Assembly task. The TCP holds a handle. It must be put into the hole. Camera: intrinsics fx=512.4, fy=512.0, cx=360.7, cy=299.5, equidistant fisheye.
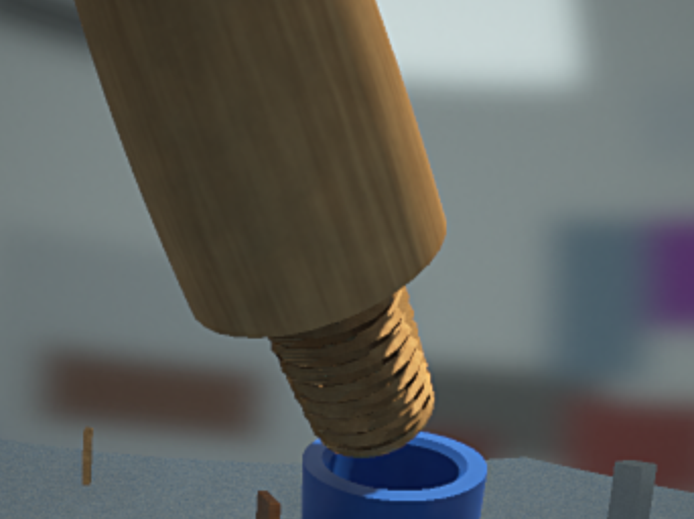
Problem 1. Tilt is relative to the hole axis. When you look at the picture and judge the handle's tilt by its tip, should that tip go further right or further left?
The tip should go further left.
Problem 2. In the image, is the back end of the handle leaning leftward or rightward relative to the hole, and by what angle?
Leftward, 16°
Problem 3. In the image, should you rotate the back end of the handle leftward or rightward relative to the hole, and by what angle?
Rightward, 16°
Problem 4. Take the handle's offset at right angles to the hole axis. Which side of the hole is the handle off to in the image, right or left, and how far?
Left, 3 mm
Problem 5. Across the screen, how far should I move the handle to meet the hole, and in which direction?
3 mm to the right
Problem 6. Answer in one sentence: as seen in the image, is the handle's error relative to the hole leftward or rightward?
Its error is leftward.
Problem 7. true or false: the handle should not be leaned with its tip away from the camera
true
